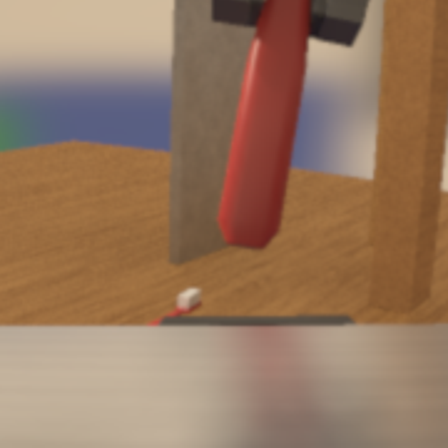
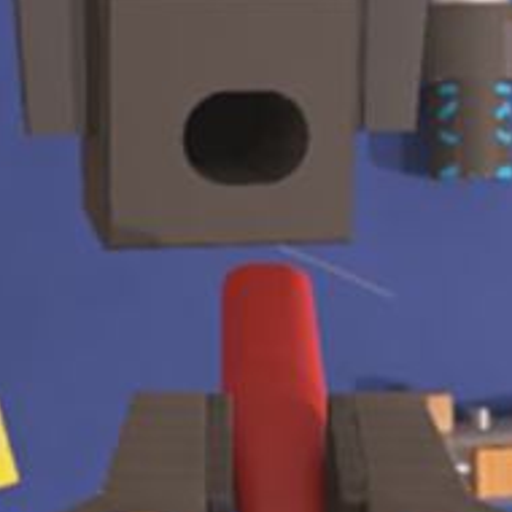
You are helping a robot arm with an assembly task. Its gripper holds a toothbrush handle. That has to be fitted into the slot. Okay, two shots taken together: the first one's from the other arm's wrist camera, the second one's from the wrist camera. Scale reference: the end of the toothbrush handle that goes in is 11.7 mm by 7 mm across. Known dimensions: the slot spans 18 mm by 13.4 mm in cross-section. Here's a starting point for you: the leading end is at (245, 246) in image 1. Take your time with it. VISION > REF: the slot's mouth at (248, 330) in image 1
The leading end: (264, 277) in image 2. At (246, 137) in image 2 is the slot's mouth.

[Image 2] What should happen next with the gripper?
Tilt the toothbrush handle's back end 10 degrees to the right and 12 degrees toward the top of the picture, pivoting on its leading end. Move the toothbrush handle 17.0 mm toward the top of the picture. Then slide it straight in.
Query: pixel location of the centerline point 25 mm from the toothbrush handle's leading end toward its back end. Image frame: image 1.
(267, 119)
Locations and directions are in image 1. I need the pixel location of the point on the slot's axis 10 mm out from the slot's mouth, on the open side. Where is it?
(248, 270)
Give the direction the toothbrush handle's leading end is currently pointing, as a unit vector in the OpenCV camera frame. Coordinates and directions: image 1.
[-0.18, 0.98, -0.09]
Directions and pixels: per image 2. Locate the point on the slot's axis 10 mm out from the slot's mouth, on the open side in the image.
(261, 147)
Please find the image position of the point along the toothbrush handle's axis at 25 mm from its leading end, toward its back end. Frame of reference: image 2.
(270, 366)
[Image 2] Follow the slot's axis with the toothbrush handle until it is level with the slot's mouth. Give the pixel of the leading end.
(245, 257)
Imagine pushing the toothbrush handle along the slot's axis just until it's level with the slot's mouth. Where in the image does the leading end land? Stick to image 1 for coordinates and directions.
(245, 313)
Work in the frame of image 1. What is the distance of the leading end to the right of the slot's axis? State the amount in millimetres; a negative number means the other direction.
-0.6
